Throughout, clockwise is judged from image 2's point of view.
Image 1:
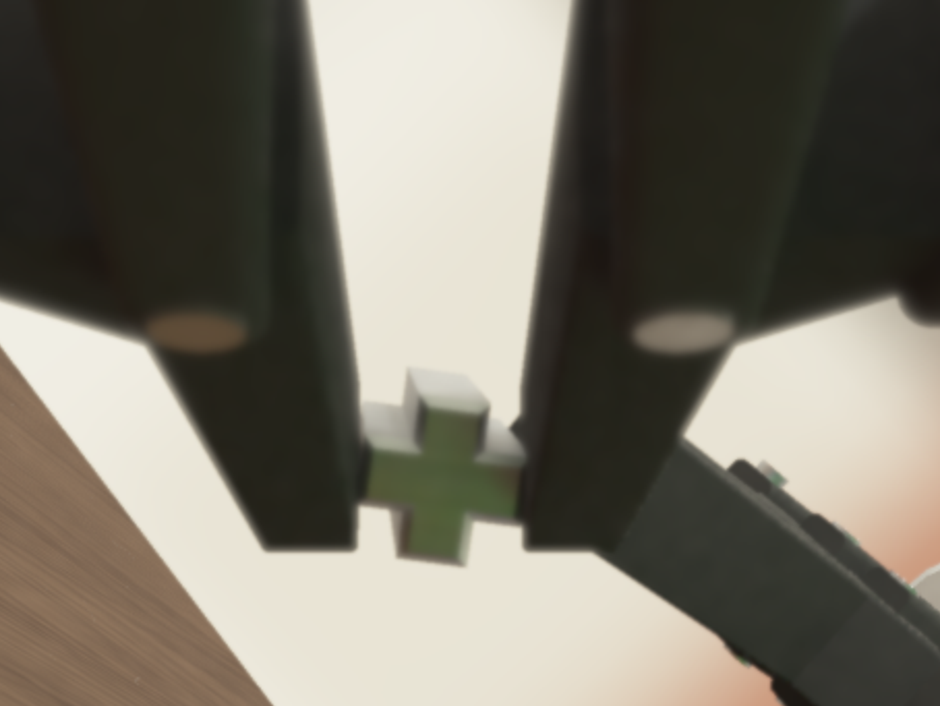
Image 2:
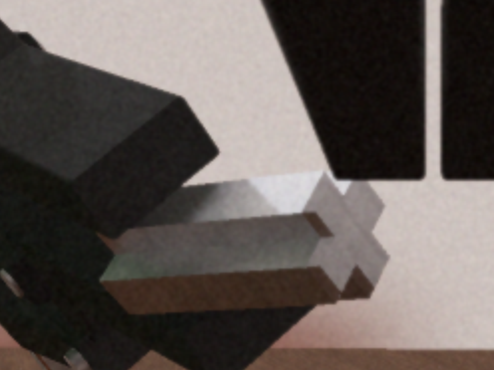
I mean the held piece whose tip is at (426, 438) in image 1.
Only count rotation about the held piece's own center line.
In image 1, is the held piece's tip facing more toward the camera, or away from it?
Away
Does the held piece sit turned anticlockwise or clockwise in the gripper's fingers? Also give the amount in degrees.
8° anticlockwise
